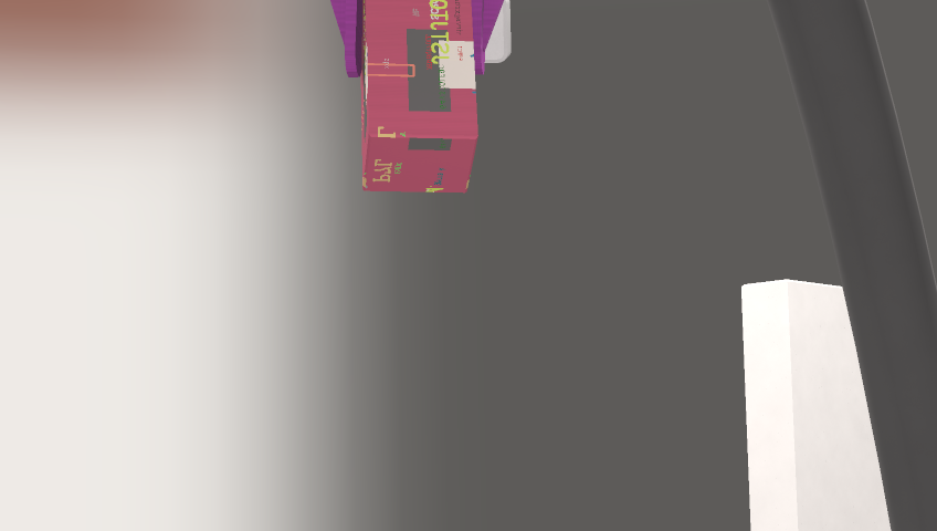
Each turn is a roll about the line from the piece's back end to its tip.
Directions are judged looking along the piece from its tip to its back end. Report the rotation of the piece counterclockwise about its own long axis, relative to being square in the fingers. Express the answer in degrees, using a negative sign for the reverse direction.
-11
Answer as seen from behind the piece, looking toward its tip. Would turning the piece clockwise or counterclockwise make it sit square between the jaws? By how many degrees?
Clockwise, 11°
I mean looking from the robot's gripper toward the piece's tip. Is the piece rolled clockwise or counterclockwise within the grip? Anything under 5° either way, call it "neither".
Counterclockwise
